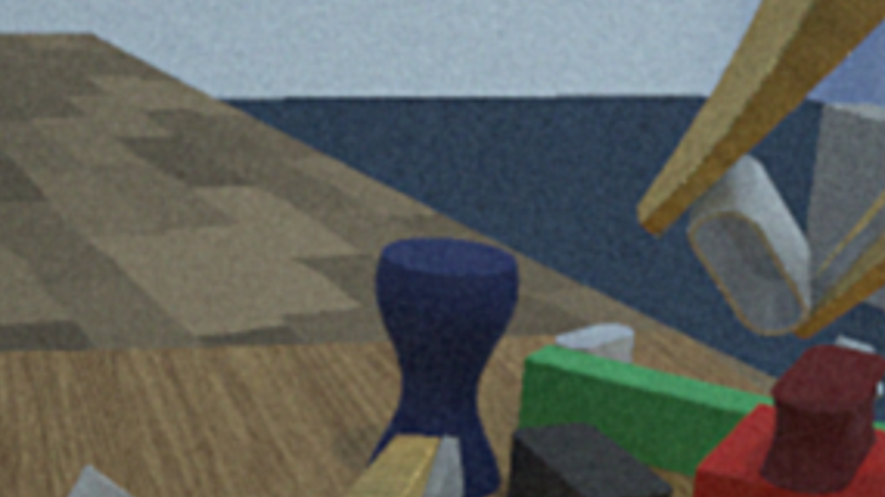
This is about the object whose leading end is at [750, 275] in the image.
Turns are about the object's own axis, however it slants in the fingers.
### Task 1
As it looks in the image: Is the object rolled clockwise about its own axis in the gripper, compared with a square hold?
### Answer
yes
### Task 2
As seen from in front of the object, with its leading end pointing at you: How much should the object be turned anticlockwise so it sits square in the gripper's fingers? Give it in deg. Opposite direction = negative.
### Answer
21
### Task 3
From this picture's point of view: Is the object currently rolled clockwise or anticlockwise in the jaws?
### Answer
clockwise
